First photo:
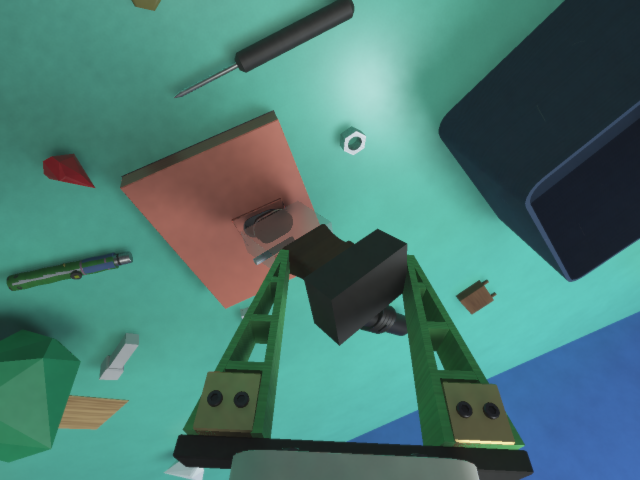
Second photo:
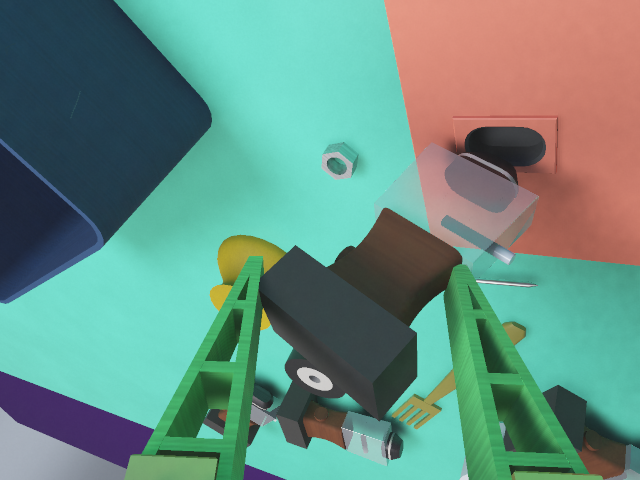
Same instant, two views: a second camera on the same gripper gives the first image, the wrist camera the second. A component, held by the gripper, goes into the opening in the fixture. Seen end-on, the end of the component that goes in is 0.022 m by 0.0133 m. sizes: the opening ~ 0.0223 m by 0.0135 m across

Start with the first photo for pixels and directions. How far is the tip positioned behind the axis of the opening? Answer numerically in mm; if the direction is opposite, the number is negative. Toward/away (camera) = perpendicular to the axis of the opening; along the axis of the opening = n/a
-4.9
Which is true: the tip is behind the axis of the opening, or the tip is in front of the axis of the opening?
In front
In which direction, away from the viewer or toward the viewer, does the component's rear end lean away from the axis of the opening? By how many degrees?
Toward, 4 degrees
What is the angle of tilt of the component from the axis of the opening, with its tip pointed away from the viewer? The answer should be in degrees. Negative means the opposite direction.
4
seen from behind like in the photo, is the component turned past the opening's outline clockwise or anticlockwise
clockwise
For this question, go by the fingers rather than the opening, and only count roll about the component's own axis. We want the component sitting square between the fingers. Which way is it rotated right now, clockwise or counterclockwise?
Right now it's rotated counterclockwise, by 13°.
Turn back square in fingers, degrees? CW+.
+13°
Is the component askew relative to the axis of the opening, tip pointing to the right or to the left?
Left
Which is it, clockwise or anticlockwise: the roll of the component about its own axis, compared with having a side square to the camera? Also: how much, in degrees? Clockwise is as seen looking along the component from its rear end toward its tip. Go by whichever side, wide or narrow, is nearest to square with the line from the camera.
Clockwise, 33 degrees
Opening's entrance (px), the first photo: (263, 223)
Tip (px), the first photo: (265, 220)
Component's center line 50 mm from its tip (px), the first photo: (322, 259)
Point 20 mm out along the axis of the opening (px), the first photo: (270, 245)
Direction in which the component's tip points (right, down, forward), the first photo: [-0.63, -0.40, 0.66]
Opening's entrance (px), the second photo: (504, 146)
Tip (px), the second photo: (495, 166)
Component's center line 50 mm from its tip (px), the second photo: (394, 271)
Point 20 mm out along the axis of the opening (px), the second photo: (491, 191)
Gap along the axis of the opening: 3.9 mm
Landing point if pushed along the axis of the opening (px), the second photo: (498, 158)
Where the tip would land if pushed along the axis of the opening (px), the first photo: (263, 216)
